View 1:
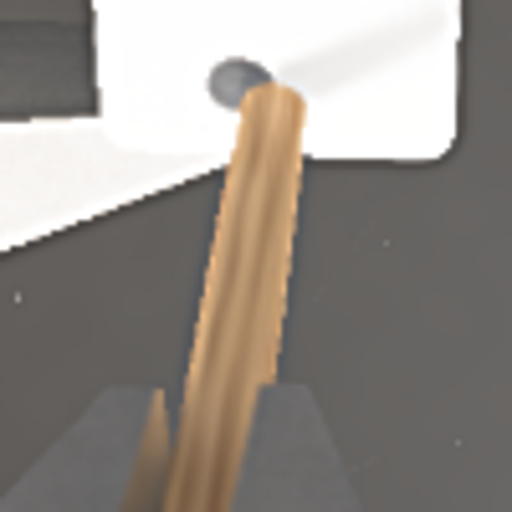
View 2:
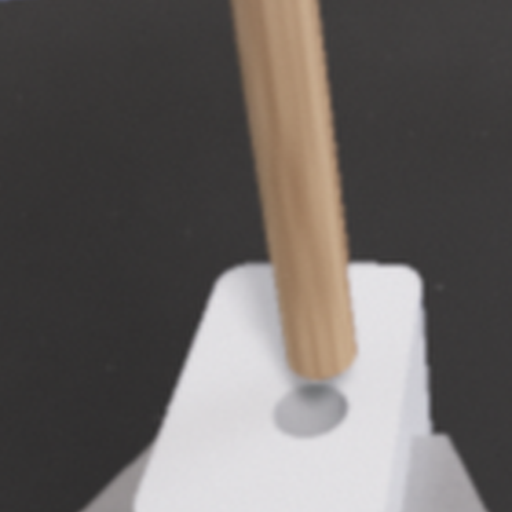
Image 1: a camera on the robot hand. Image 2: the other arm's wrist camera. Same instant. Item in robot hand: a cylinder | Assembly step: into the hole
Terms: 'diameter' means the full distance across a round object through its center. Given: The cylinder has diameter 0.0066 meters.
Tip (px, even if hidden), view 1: (274, 108)
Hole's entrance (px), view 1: (239, 85)
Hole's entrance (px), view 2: (310, 410)
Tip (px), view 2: (323, 360)
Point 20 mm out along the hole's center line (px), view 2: (288, 232)
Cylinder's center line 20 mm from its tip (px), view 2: (298, 177)
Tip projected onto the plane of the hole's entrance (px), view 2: (325, 382)
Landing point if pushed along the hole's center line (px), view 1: (277, 93)

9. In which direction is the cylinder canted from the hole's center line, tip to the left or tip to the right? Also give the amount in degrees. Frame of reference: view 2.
Right, 1 deg

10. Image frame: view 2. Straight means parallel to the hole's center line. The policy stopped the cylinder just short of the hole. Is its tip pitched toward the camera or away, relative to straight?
Its tip is pitched toward the camera.

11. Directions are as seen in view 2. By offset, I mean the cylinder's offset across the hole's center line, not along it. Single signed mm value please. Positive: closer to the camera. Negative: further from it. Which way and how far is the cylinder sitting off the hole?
-3

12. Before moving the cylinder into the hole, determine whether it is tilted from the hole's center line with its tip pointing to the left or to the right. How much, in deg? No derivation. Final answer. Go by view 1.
Left, 1 deg
